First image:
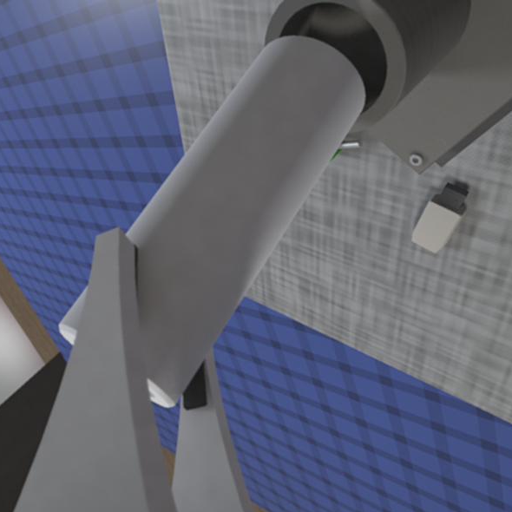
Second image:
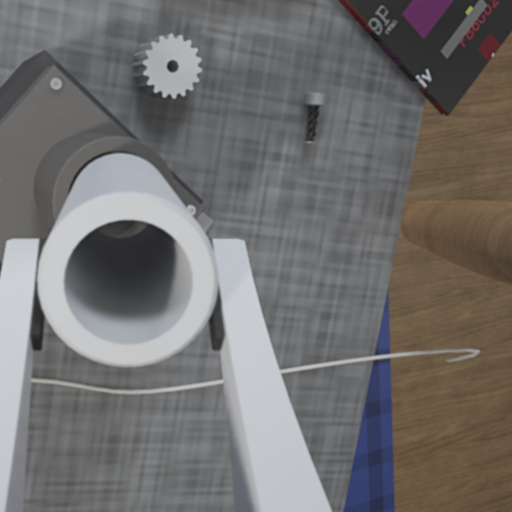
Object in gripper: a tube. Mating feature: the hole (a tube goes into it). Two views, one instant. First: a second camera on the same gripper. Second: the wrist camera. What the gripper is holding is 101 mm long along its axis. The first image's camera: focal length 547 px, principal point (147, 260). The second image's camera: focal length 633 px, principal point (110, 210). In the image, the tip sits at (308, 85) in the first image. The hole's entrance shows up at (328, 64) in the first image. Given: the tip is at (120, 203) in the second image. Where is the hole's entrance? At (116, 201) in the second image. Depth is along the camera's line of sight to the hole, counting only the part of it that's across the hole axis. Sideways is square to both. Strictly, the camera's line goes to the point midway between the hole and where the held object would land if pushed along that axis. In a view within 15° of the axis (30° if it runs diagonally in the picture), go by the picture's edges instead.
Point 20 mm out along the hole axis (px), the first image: (291, 94)
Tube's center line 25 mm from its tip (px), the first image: (266, 145)
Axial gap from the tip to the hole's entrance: 10.3 mm
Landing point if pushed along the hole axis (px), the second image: (111, 199)
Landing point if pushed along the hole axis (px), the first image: (326, 69)
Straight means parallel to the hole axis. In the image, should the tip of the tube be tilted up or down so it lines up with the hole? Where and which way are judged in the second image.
down
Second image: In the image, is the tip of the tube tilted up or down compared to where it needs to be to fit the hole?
up
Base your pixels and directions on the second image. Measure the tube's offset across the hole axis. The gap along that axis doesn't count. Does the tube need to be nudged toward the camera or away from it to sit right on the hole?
Away from it
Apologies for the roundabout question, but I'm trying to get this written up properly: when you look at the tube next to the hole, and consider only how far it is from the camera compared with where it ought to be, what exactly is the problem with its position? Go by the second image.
It's too close to the camera
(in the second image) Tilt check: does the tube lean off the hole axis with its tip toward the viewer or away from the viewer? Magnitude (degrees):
14° away
